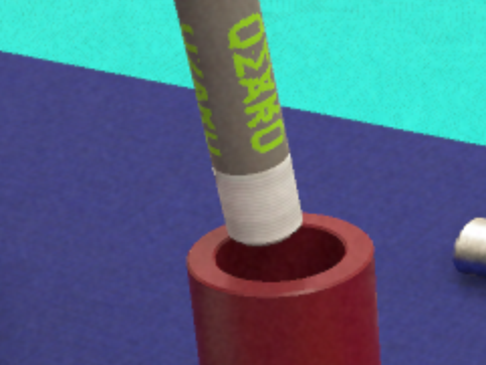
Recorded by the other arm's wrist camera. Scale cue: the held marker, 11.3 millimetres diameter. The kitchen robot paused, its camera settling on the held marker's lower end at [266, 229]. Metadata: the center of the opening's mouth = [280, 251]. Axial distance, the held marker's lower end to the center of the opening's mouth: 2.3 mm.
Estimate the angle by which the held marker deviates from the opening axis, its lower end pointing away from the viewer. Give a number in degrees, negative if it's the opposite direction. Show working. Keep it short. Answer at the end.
Lower end at [266, 229]
30 mm back along its center line: [225, 43]
If it were straight, that would be at [247, 35]
The difference has a component of 4.3 px toward the viewer
At about 2.33 px/mm, that's 4.3 / 2.33 = 1.8 mm
Its top leans asin(1.8 / 30) = 3° that way, so its lower end points away from the viewer
=> 3
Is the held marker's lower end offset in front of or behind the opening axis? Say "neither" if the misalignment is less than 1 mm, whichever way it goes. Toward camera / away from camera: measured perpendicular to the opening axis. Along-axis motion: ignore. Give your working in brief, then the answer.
Lower end at [266, 229], opening at [280, 251]
Gap along the axis ≈ 2.3 mm
Pushed straight in, it lands at [267, 243]
Its miss has a component of 8.7 px away from the viewer
Scale that way ≈ 2.92 px/mm
Offset = 8.7 / 2.92 = 3.0 mm
=> behind
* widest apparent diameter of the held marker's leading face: 63 px
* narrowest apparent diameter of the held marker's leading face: 30 px
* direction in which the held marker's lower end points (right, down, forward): [0.10, 0.81, 0.57]
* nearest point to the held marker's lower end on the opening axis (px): [279, 237]
